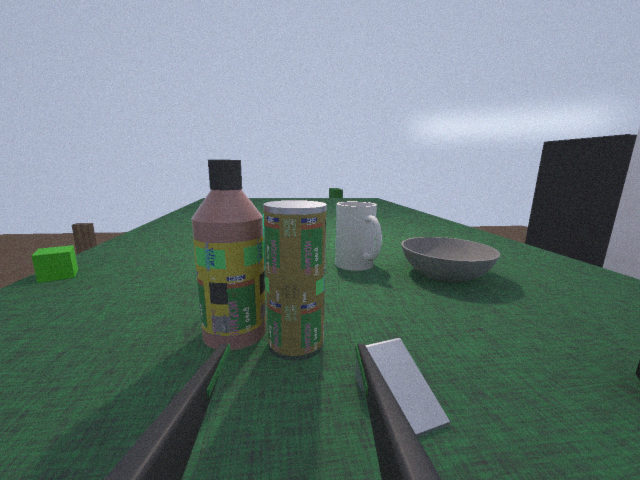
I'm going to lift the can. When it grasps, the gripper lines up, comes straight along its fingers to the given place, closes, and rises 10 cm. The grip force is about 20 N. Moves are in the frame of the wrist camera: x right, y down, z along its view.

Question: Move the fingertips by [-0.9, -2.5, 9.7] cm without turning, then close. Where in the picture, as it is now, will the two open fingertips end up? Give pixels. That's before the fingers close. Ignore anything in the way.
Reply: [253, 279] and [332, 279]

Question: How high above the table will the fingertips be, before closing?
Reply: 6.7 cm

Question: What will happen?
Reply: It's held firmly, and lifts cleanly.

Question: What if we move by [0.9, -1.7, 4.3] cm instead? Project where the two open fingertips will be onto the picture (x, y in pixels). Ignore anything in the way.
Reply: [261, 300] and [360, 300]

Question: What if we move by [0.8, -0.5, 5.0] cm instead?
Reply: [262, 315] and [358, 315]

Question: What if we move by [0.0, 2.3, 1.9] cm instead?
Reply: [239, 371] and [351, 371]

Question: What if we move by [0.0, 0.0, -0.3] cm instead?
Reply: [228, 349] and [355, 349]
